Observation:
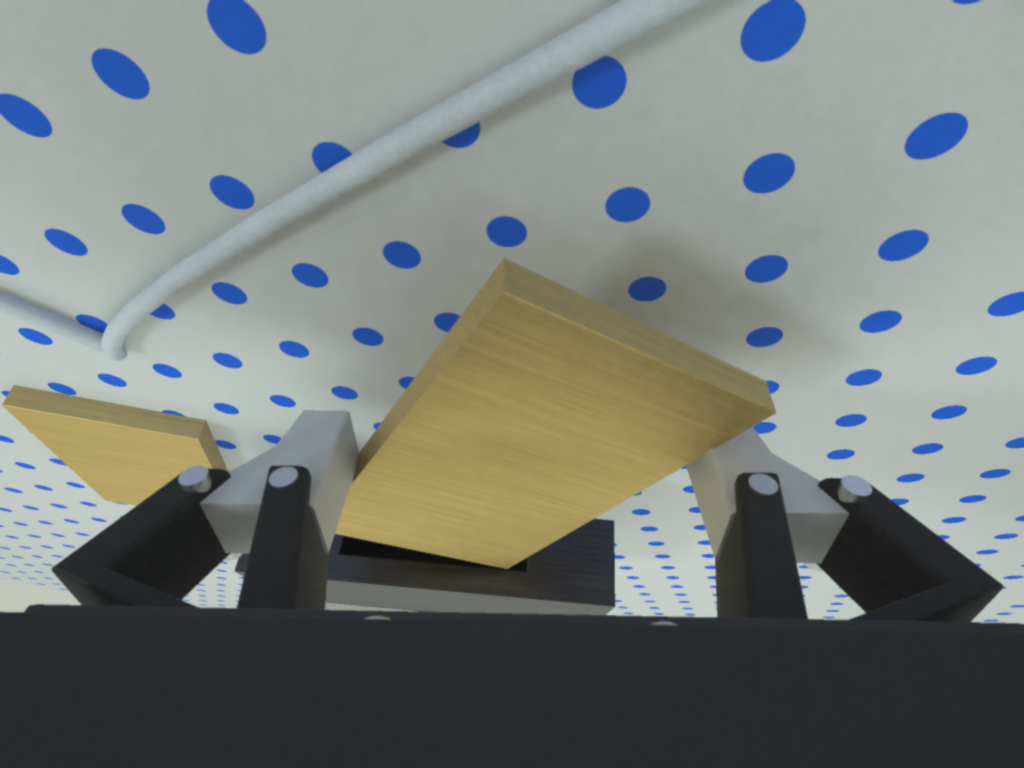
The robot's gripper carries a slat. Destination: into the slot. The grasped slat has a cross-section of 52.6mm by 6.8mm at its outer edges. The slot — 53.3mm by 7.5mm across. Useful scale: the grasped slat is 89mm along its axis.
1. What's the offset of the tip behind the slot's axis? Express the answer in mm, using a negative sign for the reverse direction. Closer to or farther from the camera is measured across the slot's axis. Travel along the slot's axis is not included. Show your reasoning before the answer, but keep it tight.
Tip at (419, 538), slot at (434, 548)
Gap along the axis ≈ 15.5 mm
Pushed straight in, it lands at (424, 553)
Its miss has a component of 1.5 px toward the viewer
Scale that way ≈ 3.47 px/mm
Offset = 1.5 / 3.47 = 0.4 mm
So: -0.4

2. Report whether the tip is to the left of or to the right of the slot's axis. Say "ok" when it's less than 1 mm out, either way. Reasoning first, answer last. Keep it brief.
Tip at (419, 538), slot at (434, 548)
Gap along the axis ≈ 15.5 mm
Pushed straight in, it lands at (424, 553)
Its miss has a component of 11.4 px to the left
Scale that way ≈ 3.6 px/mm
Offset = 11.4 / 3.6 = 3.2 mm
So: Left

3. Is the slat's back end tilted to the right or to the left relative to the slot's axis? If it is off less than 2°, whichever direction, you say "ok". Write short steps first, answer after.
Tip at (419, 538)
50 mm back along its center line: (520, 454)
If it were straight, that would be at (395, 461)
The difference has a component of 123.8 px to the right
At about 5.26 px/mm, that's 123.8 / 5.26 = 23.5 mm
Its back end leans asin(23.5 / 50) = 28° that way, so its tip points to the left
So: Right

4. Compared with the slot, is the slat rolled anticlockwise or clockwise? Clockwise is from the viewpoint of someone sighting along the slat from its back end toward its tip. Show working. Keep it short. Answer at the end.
Across its tip, its midline runs from (318, 516) to (506, 557)
Matched to the slot, that would run from (319, 511) to (506, 561)
So it's rolled about 3° anticlockwise
So: Anticlockwise
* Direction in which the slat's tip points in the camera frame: [-0.51, 0.51, 0.69]
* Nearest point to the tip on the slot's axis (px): (431, 532)
